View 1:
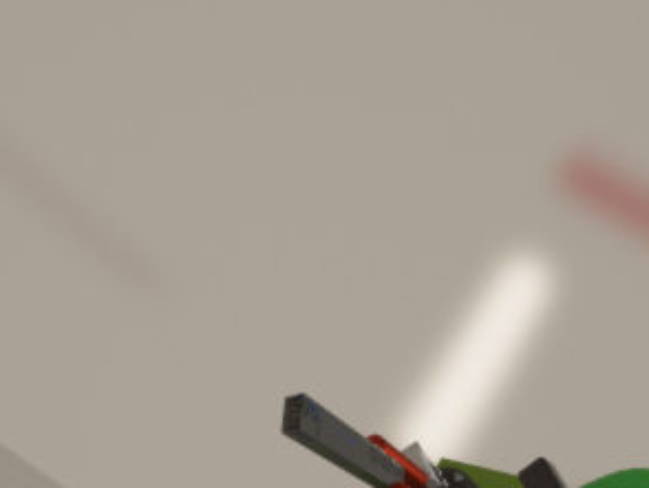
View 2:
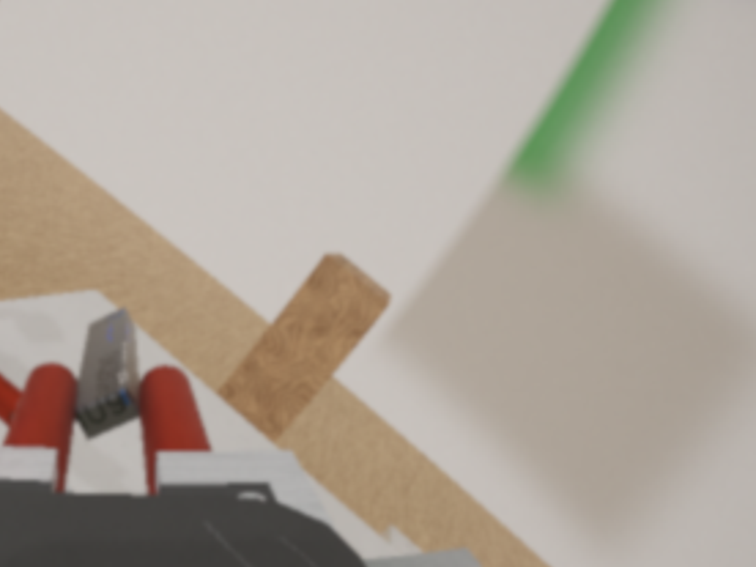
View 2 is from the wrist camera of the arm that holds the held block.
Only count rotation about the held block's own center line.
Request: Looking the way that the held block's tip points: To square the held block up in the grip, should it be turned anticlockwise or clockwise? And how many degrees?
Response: clockwise, 28°
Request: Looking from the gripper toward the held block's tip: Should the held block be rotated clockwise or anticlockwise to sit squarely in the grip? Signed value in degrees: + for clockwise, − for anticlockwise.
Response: +28
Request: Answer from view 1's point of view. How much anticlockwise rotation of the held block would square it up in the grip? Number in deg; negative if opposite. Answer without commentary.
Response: +28
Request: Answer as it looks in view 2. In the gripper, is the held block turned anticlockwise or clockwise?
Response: anticlockwise
